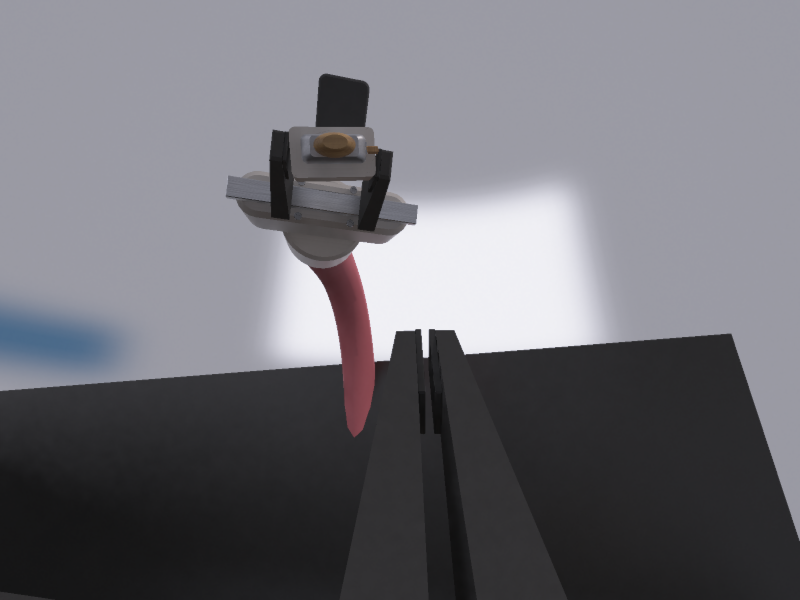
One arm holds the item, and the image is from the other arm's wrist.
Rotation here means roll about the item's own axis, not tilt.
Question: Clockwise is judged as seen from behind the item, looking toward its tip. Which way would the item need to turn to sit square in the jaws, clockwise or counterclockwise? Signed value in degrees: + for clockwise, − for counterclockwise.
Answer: -10
